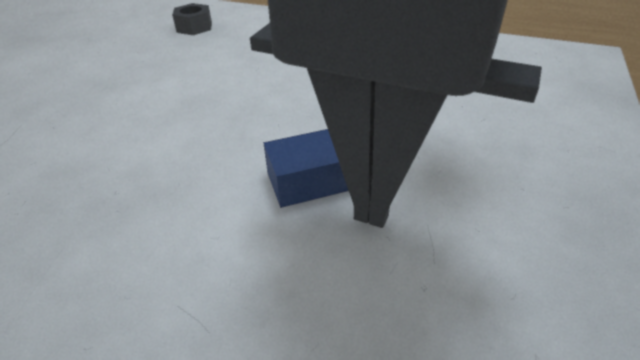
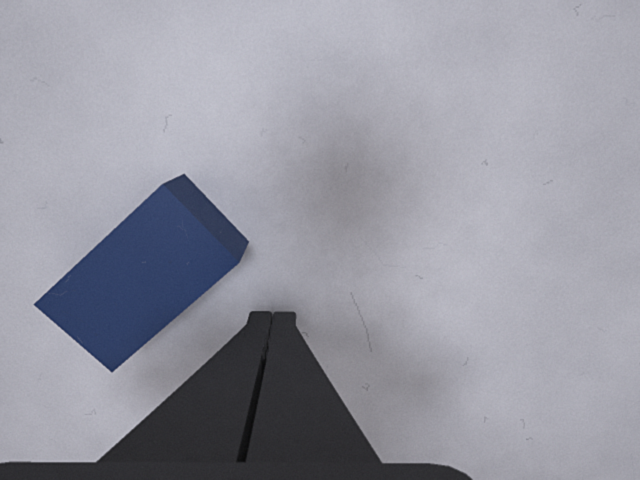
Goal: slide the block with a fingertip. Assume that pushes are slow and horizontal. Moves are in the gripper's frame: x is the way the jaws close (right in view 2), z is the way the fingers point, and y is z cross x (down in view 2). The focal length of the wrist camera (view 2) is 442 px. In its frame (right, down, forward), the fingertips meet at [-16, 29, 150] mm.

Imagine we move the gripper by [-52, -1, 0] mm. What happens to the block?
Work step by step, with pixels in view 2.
The push goes from [272, 324] to [116, 320].
In view 2, it goes mostly left.
The center of mass is at [149, 270]. Projected to the push's height, it's at [156, 263].
The push's line passes below the center of mass.
Pushing left, below the center of mass, turns it clockwise.
Answer: It slides, and turns clockwise by about 30° (seen from above).

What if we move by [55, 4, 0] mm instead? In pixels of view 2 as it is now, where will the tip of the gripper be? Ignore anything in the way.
[431, 336]

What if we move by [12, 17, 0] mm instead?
[306, 368]
